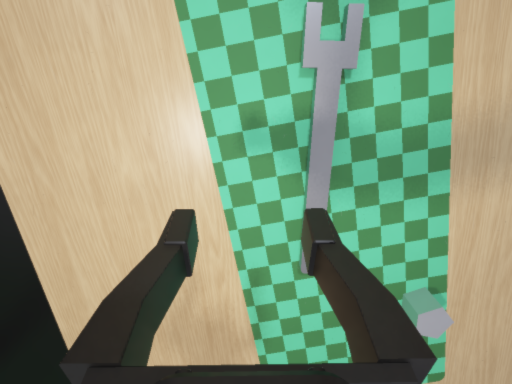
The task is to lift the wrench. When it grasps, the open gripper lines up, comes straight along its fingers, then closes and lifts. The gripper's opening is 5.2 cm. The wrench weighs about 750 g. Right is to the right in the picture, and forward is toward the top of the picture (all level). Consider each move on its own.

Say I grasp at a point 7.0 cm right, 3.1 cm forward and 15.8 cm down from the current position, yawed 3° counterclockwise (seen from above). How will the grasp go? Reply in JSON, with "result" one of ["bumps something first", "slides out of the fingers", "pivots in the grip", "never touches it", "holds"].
{"result": "never touches it"}

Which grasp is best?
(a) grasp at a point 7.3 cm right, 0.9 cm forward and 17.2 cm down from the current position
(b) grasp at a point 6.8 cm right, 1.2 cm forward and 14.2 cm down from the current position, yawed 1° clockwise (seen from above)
(a)

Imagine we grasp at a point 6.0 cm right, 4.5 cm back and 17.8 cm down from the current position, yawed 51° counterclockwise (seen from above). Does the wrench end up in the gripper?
No.

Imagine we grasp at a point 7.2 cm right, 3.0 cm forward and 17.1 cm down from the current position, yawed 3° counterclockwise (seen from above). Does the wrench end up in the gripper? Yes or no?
Yes

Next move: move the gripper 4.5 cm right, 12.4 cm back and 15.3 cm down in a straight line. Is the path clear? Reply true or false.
true
